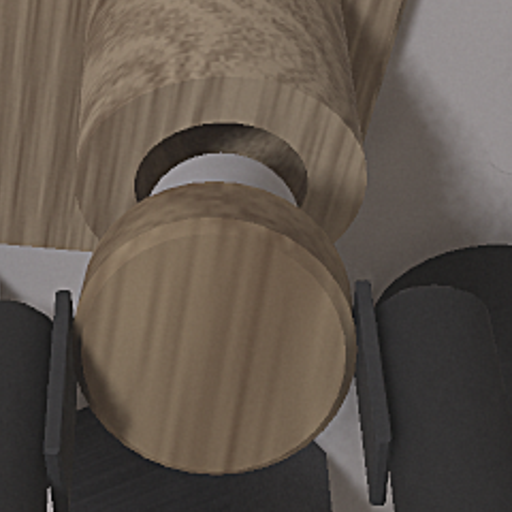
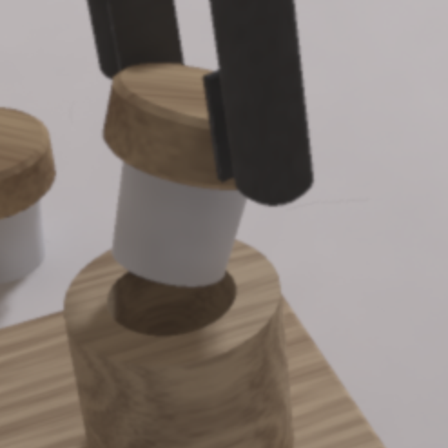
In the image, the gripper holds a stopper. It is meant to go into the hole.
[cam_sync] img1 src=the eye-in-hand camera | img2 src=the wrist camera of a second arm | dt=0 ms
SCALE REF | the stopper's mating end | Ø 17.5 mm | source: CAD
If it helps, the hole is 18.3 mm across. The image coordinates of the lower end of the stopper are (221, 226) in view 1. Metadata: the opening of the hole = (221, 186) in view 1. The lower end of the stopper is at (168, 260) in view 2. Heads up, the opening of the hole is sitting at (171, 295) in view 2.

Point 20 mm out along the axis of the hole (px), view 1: (227, 341)
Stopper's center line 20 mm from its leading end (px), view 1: (215, 326)
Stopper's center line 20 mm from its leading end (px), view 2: (197, 125)
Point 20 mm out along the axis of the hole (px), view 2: (155, 176)
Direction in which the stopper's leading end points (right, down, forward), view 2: [-0.21, 0.90, 0.37]
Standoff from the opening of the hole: 5.8 mm
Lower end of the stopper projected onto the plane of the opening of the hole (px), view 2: (173, 294)
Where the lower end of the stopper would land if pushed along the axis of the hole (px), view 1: (220, 184)
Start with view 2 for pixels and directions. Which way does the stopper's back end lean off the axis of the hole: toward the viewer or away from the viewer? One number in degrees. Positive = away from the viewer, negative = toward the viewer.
12
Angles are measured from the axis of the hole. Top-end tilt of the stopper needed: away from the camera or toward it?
The top end needs tilting 12° toward the camera.
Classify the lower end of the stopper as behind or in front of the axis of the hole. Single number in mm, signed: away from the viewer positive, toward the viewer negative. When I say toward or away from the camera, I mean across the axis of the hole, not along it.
0.2
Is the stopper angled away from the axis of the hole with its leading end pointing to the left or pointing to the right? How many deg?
Left, 18 deg
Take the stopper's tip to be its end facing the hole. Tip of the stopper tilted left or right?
Left
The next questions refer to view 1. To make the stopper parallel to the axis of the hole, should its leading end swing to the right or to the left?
Left
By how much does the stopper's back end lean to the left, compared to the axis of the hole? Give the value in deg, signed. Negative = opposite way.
3
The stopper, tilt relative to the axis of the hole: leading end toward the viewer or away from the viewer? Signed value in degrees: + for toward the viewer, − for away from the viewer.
-22
